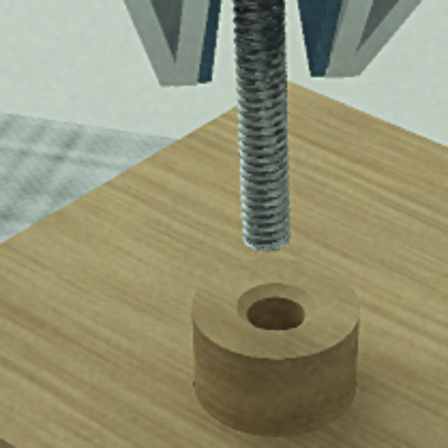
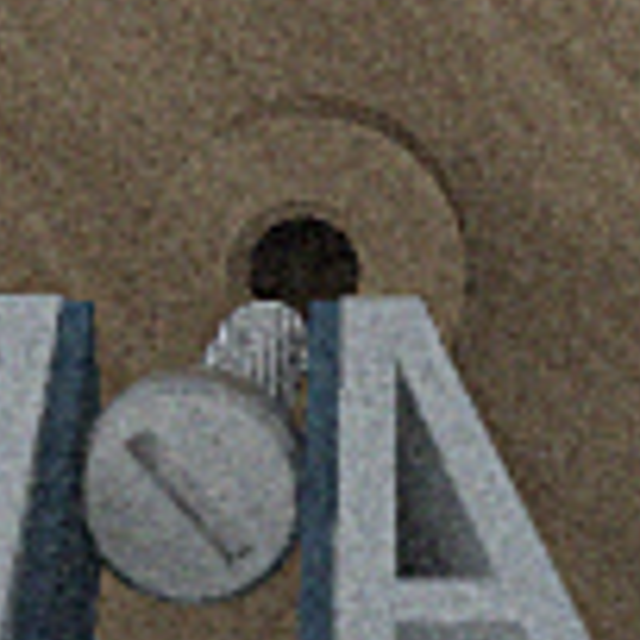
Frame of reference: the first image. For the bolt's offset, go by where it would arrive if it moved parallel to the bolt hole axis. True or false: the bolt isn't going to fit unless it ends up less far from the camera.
False

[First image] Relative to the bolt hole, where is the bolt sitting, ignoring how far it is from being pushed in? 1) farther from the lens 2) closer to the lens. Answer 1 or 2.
2

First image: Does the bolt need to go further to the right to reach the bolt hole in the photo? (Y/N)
Y

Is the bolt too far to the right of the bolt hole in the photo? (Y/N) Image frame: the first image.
N

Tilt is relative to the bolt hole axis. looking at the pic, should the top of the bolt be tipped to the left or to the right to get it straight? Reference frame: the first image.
right

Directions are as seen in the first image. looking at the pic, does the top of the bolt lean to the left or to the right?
left
